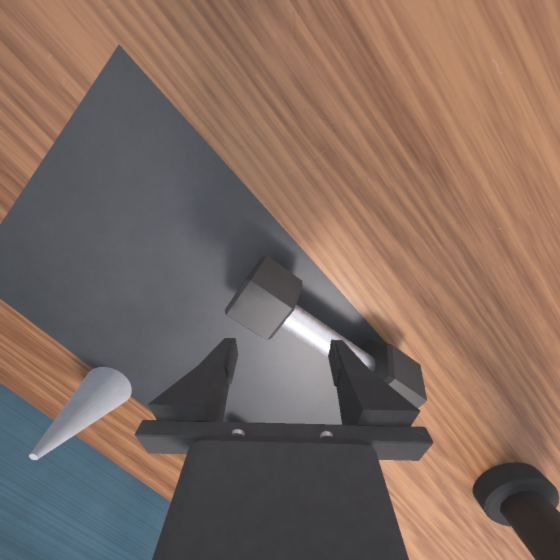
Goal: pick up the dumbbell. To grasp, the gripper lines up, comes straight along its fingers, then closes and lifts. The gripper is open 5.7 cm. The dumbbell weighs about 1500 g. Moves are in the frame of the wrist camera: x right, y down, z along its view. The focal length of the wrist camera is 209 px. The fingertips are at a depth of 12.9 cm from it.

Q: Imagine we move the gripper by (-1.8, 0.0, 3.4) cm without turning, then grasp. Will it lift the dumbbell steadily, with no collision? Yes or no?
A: No
